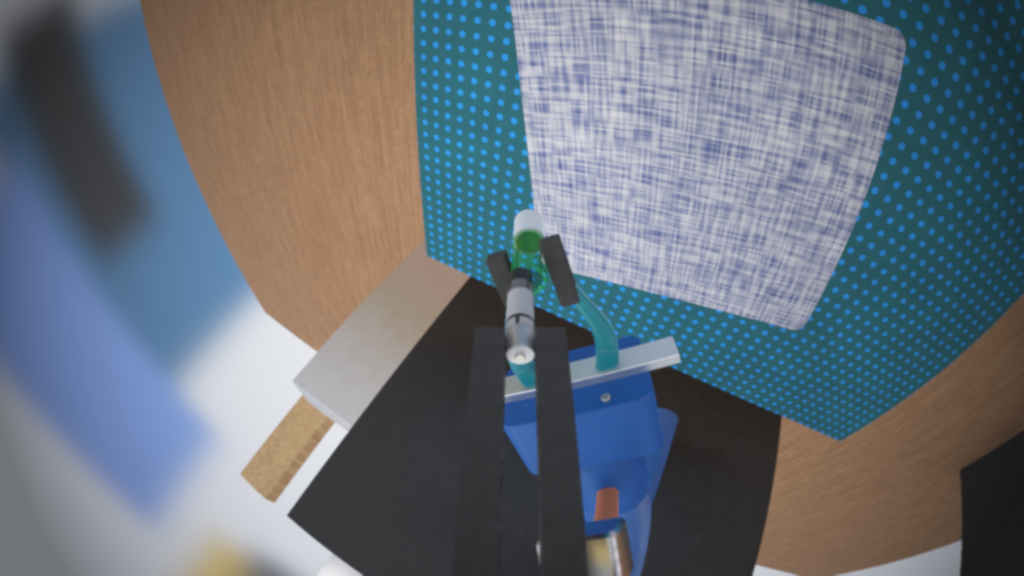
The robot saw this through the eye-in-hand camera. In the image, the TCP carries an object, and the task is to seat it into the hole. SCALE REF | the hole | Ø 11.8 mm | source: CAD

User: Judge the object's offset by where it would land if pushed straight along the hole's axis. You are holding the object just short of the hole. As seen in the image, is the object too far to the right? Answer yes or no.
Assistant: No

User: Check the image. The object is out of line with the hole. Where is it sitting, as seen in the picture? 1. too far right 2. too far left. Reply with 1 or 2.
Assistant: 2

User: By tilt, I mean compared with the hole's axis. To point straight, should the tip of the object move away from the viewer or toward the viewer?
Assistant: away

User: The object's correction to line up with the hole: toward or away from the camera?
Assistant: Away
